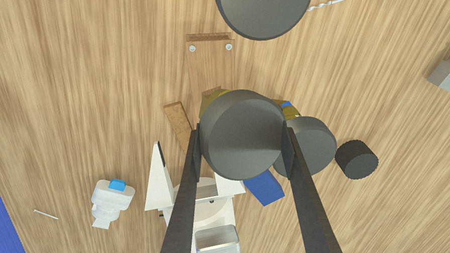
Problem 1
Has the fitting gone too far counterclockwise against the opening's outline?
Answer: No
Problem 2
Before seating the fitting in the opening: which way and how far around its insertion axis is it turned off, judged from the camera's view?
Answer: clockwise 17°
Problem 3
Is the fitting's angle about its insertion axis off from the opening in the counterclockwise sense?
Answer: No.
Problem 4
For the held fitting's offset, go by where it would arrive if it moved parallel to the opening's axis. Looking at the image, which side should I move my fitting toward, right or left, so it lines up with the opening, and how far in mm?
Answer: Right, 4.1 mm
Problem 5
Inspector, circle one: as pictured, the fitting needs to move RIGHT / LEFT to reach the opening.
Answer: Right
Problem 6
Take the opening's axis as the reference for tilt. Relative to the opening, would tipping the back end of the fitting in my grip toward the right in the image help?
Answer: No
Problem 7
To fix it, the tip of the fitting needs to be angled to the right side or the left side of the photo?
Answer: It needs to be angled to the right side.
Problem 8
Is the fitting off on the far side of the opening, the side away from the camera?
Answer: No
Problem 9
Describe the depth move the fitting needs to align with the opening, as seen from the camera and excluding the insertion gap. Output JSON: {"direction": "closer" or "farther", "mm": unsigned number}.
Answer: {"direction": "farther", "mm": 3.6}
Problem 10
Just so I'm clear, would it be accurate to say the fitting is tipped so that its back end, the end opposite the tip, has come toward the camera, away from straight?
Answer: Yes
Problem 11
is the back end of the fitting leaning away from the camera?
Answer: no
